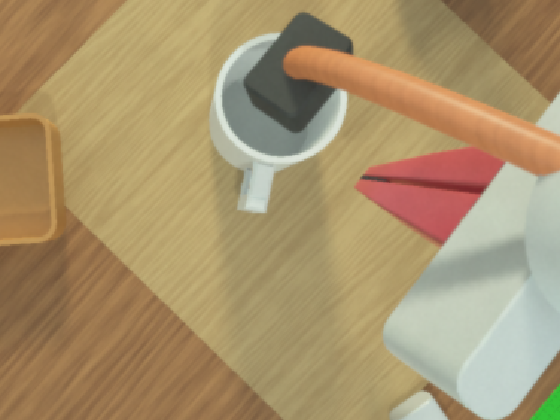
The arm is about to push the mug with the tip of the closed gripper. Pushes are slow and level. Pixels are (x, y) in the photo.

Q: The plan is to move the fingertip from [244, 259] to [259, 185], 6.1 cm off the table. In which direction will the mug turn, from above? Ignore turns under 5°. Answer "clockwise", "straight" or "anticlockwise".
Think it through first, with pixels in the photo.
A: In the photo, it goes mostly up.
The center of mass is at [266, 122]. Projected to the push's height, it's at [271, 116].
The push's line passes through the center of mass.
Pushing up, through the center of mass, slides it with almost no turn.
Answer: straight
